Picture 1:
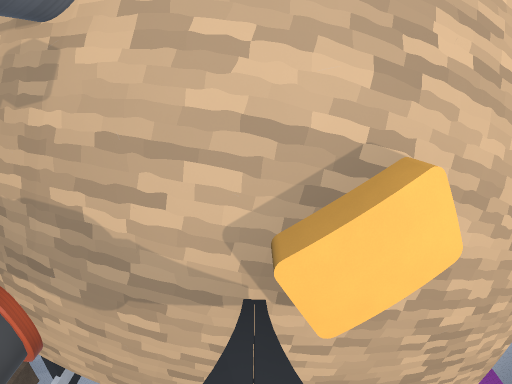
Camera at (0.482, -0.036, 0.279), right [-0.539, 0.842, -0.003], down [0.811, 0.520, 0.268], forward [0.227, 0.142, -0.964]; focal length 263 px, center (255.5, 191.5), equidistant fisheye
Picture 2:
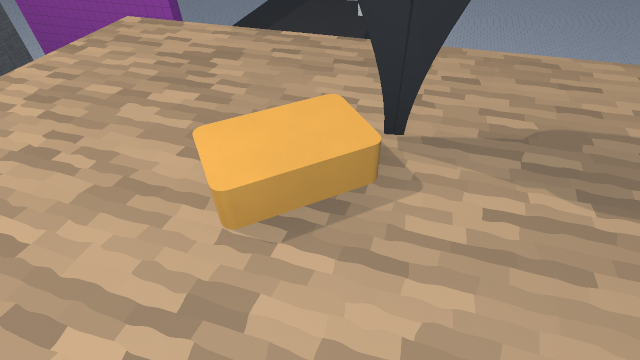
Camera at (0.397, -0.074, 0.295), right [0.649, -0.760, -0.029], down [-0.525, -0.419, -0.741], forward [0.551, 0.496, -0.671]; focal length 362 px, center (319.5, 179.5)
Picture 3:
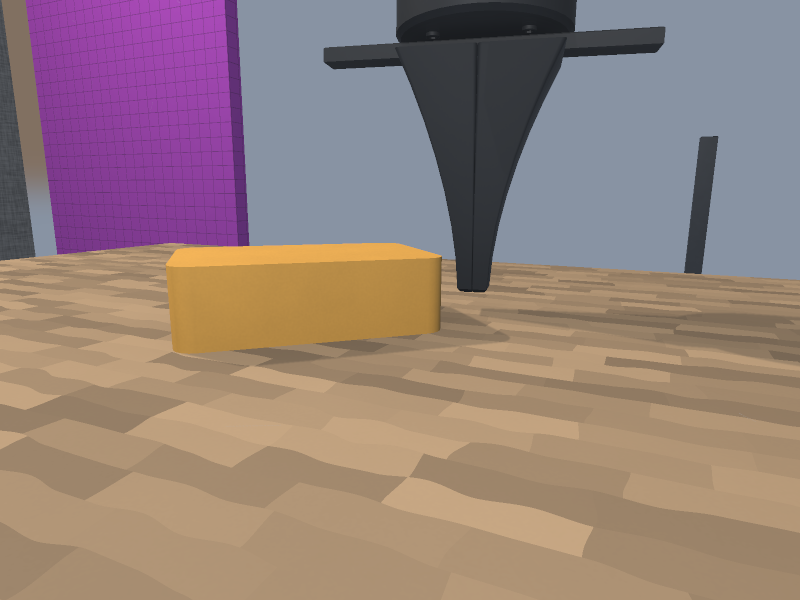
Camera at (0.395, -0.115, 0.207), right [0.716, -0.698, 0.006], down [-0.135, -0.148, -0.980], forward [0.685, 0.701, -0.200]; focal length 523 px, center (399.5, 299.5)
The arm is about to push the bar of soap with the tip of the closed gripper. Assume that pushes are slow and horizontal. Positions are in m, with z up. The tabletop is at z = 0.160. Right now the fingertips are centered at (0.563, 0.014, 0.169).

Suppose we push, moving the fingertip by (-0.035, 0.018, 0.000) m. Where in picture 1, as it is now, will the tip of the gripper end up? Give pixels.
(320, 275)

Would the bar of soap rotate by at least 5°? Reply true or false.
false

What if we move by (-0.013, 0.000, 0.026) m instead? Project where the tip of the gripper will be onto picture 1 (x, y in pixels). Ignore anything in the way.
(269, 326)
